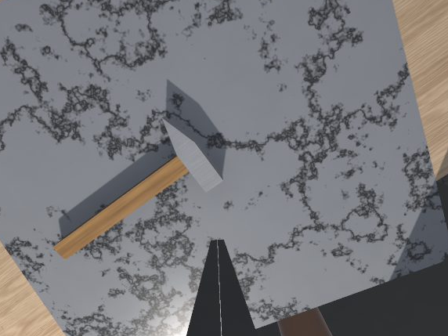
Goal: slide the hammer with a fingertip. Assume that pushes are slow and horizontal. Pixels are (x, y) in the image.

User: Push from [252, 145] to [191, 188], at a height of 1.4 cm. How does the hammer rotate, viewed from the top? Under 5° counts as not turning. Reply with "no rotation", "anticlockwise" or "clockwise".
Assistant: clockwise
